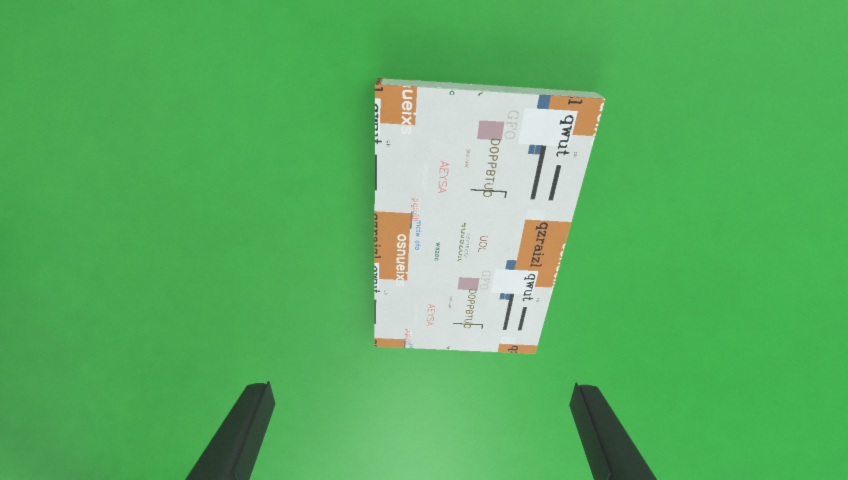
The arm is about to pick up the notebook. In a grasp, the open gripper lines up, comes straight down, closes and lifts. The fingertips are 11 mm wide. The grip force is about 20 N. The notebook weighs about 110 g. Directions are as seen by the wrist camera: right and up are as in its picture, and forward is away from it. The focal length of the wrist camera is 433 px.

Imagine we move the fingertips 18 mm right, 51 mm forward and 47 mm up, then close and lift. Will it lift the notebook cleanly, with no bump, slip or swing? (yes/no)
no
